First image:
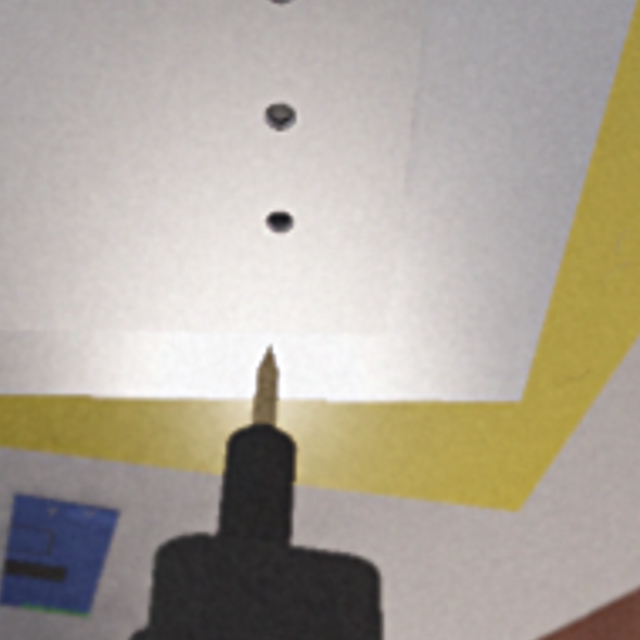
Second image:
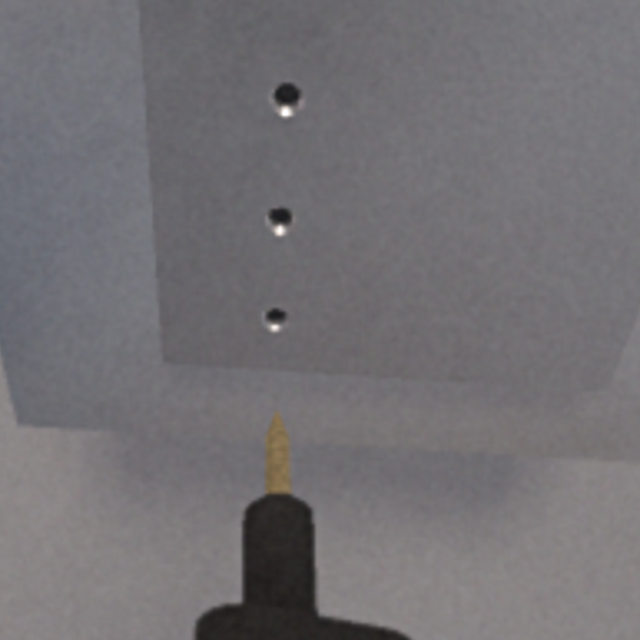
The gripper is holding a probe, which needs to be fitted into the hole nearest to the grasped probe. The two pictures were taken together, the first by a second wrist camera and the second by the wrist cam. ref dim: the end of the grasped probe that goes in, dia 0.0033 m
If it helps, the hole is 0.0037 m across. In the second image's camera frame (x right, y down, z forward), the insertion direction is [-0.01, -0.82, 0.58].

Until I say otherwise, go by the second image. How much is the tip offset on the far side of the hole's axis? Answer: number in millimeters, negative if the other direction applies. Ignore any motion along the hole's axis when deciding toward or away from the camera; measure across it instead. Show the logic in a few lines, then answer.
The second image: tip at x=276, y=412, hole at x=280, y=220
The first image: tip at x=270, y=344, hole at x=280, y=116
Let g be the gap along the axis, d the offset away from the second image's camera, and s the offset to the right in the second image
s ≈ 0.8 mm
In the second image it looks 24.3 mm out along the axis: 0.6 g + 0.8 d = 24.3
In the first image it looks 28.5 mm out along the axis: 0.58 g - 0.82 d + 0.02 s = 28.5
Solving: g = 44.7 mm, d = -3.1 mm
Answer: -3.1
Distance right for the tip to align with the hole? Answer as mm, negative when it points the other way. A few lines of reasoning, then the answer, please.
Tip at x=276, y=412, hole at x=280, y=220
Gap along the axis ≈ 44.9 mm
Pushed straight in, it lands at x=286, y=204
Its miss has a component of 4.8 px right
Scale that way ≈ 6.29 px/mm
Offset = 4.8 / 6.29 = 0.8 mm
Answer: -0.8
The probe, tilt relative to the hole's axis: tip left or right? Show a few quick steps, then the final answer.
Tip at x=276, y=412
30 mm back along its center line: x=279, y=602
If it were straight, that would be at x=268, y=600
The difference has a component of 11.3 px right
At about 8.57 px/mm, that's 11.3 / 8.57 = 1.3 mm
Its tail end leans asin(1.3 / 30) = 2° that way, so its tip points left
Answer: left
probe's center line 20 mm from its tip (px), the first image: x=260, y=464
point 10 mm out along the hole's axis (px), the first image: x=279, y=157
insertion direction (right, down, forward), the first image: [-0.01, -0.82, 0.58]
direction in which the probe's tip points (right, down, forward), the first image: [0.03, -0.81, 0.59]
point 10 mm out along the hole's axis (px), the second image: x=278, y=261
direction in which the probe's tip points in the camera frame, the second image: [-0.05, -0.82, 0.56]
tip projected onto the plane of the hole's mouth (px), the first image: x=275, y=133
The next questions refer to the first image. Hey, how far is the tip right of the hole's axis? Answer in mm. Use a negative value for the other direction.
-0.7
